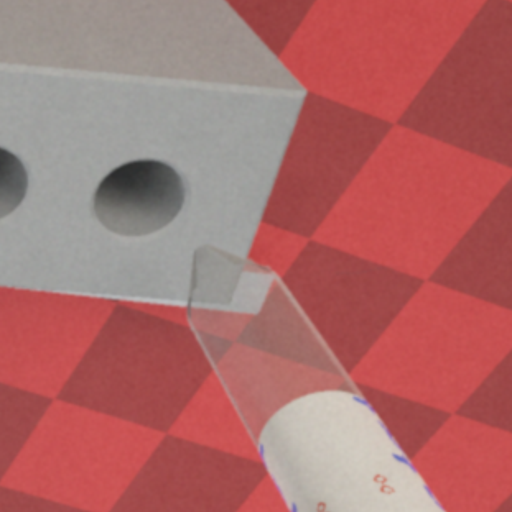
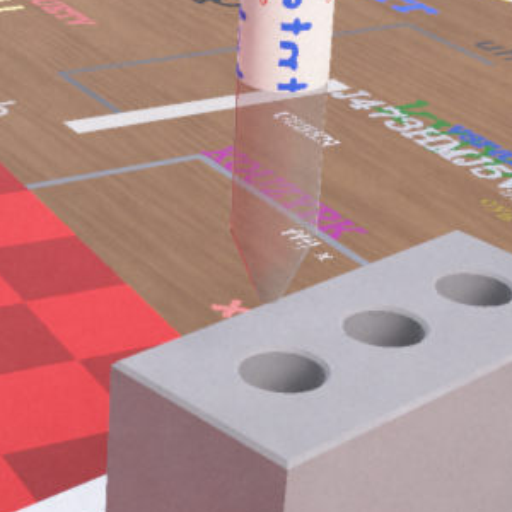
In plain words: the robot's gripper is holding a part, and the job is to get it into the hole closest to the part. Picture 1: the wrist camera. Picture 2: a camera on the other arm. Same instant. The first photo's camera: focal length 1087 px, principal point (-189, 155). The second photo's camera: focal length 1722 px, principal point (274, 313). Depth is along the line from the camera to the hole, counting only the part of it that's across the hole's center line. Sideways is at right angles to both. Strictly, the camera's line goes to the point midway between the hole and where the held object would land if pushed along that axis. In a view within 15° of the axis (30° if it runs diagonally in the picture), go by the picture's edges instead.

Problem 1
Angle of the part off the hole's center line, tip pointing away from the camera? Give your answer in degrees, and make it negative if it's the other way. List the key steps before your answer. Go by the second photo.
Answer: Tip at (269, 298)
30 mm back along its center line: (282, 79)
If it were straight, that would be at (288, 77)
The difference has a component of 2.5 px closer to the camera
At about 2.75 px/mm, that's 2.5 / 2.75 = 0.9 mm
Its tail end leans asin(0.9 / 30) = 2° that way, so its tip points farther from the camera
=> +2

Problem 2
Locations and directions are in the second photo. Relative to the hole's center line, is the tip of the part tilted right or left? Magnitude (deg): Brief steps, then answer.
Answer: Tip at (269, 298)
30 mm back along its center line: (282, 79)
If it were straight, that would be at (288, 77)
The difference has a component of 5.6 px left
At about 8.3 px/mm, that's 5.6 / 8.3 = 0.7 mm
Its tail end leans asin(0.7 / 30) = 1° that way, so its tip points right
=> right, 1°

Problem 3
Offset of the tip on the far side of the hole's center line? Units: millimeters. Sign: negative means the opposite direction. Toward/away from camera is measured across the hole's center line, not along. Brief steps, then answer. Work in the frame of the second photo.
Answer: The second photo: tip at (269, 298), hole at (282, 368)
The first photo: tip at (204, 253), hole at (140, 201)
Let g be the gap along the axis, d the offset away from the second photo's camera, and s the offset to the right in the second photo
s ≈ -2.5 mm
In the second photo it looks 8.8 mm out along the axis: 0.88 g + 0.48 d = 8.8
In the first photo it looks 3.9 mm across the axis (right is positive): -0.99 d - 0.12 s = 3.9
Solving: g = 12.0 mm, d = -3.6 mm
=> -3.6
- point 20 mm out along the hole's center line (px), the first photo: (187, 294)
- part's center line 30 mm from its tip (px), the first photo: (315, 432)
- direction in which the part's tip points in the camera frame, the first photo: [-0.04, -0.49, 0.87]
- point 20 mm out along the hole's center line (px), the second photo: (294, 232)
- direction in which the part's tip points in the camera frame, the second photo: [-0.05, 0.88, 0.48]
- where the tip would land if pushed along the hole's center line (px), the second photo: (262, 380)
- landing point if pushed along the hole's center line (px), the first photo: (175, 200)
